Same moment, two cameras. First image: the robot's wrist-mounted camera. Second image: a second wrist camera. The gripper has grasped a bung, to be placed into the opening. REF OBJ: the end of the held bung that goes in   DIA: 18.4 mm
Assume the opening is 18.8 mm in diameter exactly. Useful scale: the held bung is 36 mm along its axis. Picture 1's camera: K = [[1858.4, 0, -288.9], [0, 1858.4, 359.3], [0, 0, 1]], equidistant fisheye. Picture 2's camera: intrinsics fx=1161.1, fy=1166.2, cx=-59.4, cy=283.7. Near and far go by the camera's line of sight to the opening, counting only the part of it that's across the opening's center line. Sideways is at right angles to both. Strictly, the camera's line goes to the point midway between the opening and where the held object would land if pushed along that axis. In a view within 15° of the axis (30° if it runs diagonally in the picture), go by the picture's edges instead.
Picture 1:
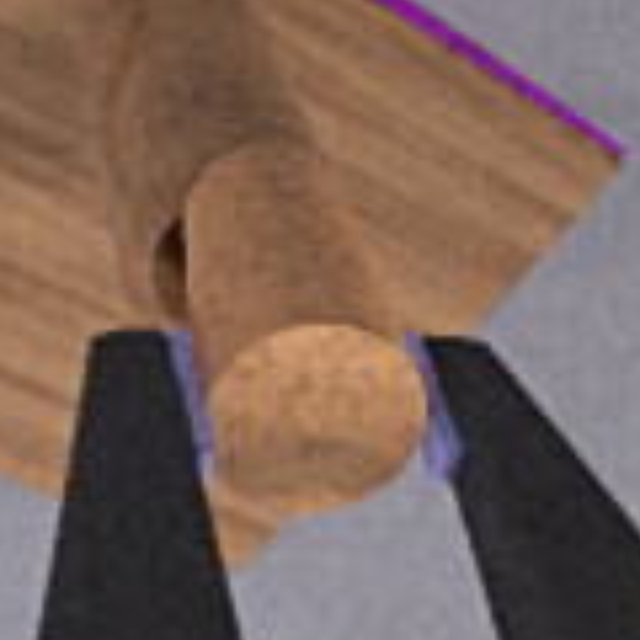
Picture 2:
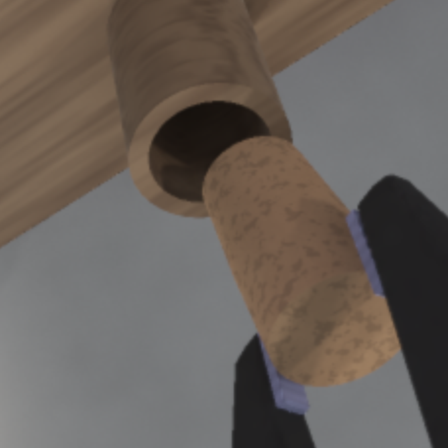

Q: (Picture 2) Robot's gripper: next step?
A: Tilt the bung's rear end 8° to the left, pivoting on its tip. Move the bung 5 mm to the left and 6 mm nearer to the camera. Then push it straight in.
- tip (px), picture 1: (263, 215)
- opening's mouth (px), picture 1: (239, 264)
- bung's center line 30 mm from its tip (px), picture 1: (305, 384)
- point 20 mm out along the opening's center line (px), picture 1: (277, 390)
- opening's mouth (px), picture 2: (209, 153)
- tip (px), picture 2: (253, 181)
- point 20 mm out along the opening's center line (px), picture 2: (231, 234)
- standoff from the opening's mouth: 2 mm
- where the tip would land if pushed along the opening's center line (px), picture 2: (251, 173)
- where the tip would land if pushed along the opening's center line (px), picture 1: (258, 202)
